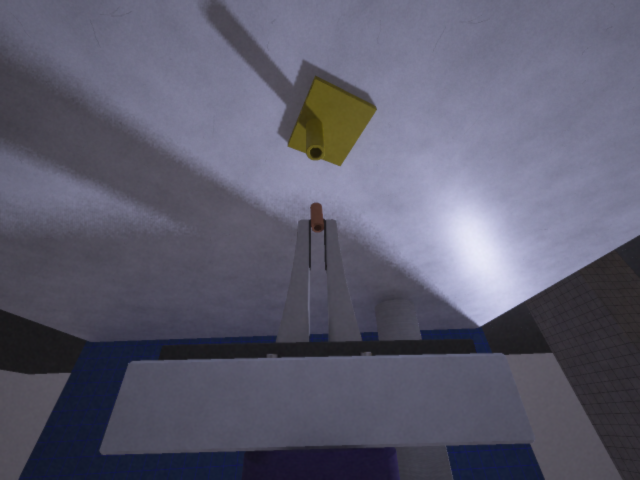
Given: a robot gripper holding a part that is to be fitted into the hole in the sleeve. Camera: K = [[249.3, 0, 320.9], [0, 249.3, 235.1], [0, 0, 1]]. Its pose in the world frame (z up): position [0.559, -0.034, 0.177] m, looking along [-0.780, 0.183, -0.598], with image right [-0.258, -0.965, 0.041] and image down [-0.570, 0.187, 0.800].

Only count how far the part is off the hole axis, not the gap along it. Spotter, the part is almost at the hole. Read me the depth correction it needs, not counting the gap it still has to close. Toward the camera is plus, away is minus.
+10.6 mm
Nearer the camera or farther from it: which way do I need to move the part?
Nearer the camera.
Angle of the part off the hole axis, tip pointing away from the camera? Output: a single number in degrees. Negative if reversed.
11
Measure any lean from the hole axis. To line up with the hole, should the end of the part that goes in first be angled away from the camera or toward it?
toward
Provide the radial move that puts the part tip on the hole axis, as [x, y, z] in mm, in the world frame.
[10.0, -3.7, 0.0]
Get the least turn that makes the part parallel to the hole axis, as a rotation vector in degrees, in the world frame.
[-4, -10, 0]
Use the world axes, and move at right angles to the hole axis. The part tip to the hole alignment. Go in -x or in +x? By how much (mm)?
10.0 mm +x
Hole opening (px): (315, 152)
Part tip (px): (316, 207)
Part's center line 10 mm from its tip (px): (316, 217)
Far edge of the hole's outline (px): (315, 158)
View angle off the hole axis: 35 degrees
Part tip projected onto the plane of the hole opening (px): (314, 166)
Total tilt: 11 degrees
